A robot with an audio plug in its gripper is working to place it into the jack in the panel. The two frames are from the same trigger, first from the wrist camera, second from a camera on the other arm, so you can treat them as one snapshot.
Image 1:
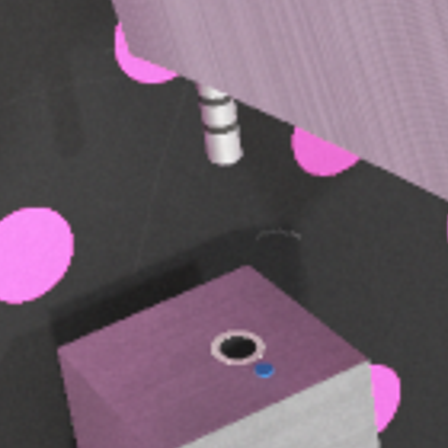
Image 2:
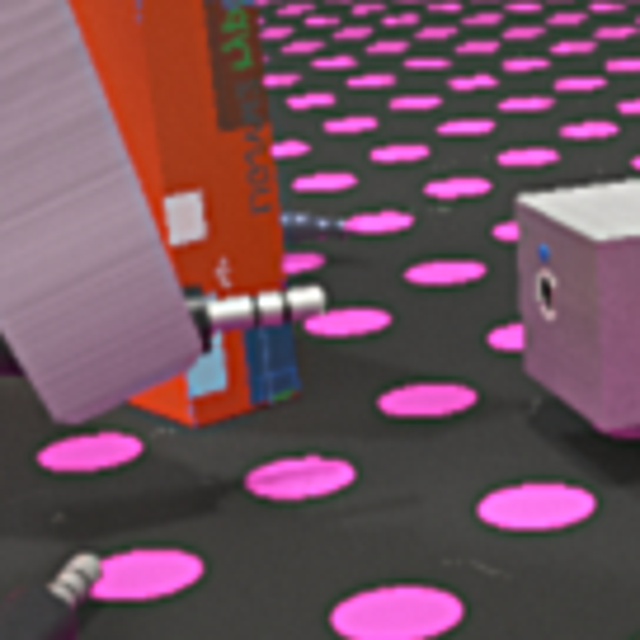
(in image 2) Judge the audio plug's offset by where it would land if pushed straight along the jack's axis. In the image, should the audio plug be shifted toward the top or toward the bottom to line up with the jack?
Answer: Toward the bottom

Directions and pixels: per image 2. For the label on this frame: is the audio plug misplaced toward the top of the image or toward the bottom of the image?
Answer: Top

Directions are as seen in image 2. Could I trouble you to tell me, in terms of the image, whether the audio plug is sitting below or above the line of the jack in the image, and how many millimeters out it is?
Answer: Above, 2.9 mm
